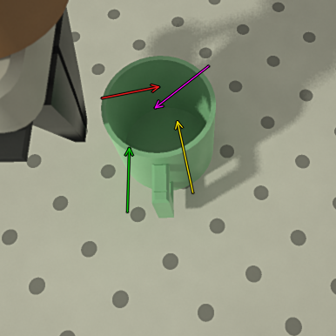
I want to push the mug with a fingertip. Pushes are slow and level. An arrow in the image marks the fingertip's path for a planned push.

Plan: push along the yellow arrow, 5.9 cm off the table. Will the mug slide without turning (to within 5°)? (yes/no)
no
